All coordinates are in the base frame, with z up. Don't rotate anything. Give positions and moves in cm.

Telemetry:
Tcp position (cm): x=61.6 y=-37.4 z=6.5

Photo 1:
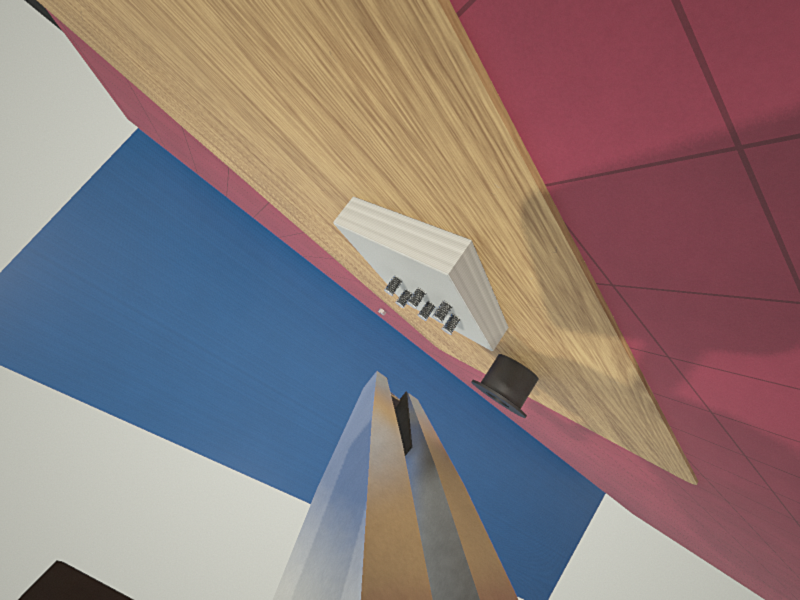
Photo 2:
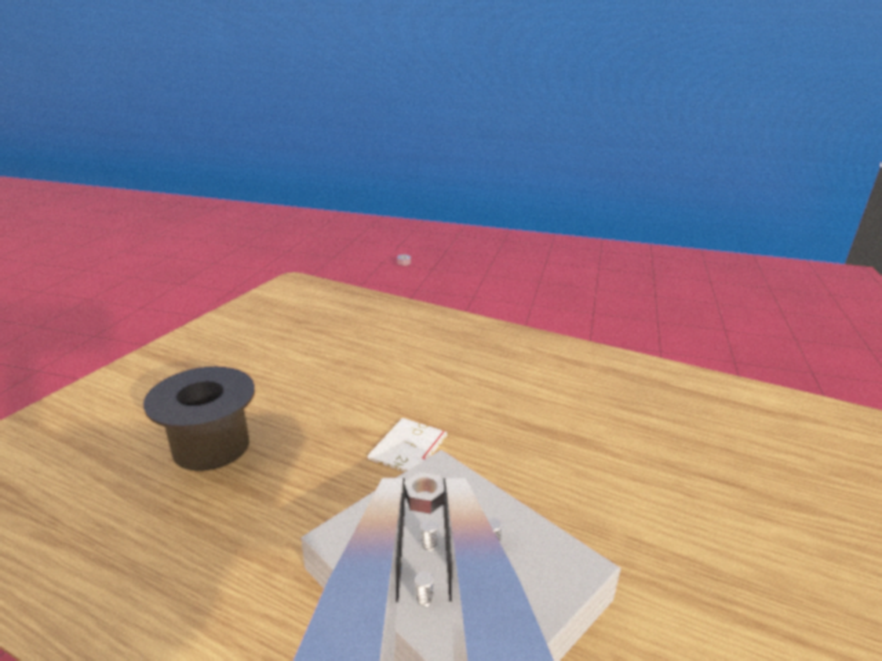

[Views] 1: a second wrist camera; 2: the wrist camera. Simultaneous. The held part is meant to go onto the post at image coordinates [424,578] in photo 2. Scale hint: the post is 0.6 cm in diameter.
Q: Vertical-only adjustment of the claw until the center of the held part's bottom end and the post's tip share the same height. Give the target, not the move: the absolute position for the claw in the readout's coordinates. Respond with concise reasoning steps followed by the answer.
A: Now at x=61.6 y=-37.4 z=6.5
Move by x=0.0 y=0.0 z=-3.9
x: 61.6 + 0.0 = 61.6
y: -37.4 + 0.0 = -37.4
z: 6.5 - 3.9 = 2.6
Final answer: x=61.6 y=-37.4 z=2.6
